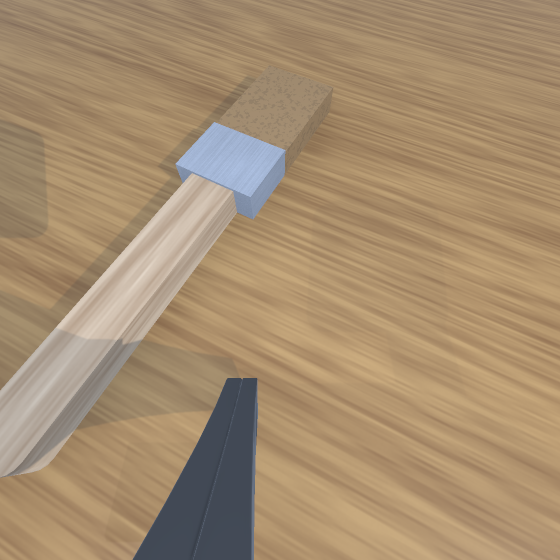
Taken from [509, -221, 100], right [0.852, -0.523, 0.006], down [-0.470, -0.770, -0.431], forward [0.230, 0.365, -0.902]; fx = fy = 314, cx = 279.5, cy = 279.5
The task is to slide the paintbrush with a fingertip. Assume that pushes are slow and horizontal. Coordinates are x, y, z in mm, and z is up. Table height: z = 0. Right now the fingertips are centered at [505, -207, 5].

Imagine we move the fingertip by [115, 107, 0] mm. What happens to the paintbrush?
It slides along with almost no turn.
